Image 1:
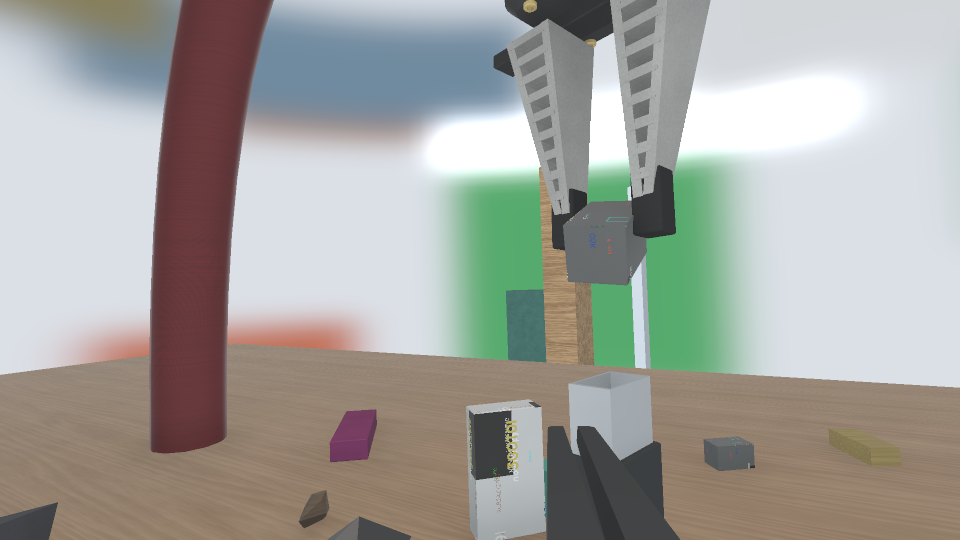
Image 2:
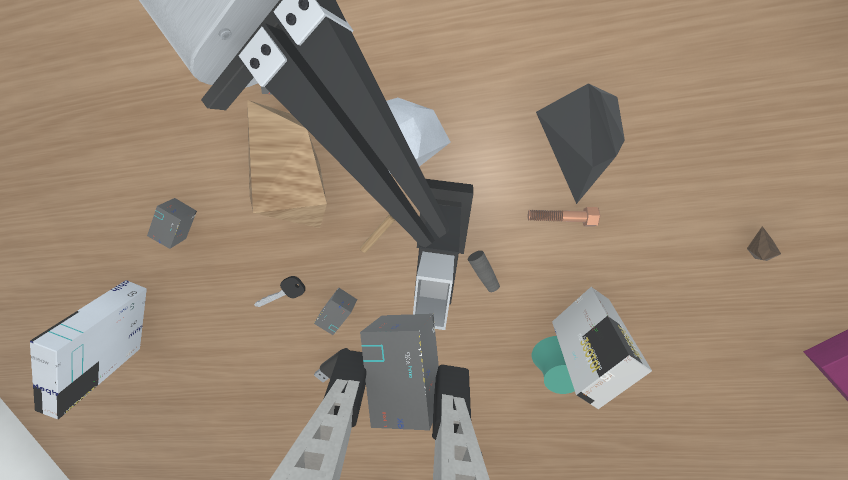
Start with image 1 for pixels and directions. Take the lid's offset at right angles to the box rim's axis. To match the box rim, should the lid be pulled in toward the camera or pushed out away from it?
Pushed out

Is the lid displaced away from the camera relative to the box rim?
No

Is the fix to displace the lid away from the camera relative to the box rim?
Yes

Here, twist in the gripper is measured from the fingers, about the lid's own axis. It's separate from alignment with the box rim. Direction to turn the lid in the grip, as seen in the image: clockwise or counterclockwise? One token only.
clockwise

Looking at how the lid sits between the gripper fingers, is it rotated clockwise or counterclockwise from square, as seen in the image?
Counterclockwise

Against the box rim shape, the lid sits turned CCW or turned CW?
CCW

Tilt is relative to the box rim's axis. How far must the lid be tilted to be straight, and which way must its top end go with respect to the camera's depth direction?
21.9 degrees, top end away from the camera

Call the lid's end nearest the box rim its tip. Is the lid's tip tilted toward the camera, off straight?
No.

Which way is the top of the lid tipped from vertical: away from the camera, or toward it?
toward

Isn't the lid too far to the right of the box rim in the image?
Yes
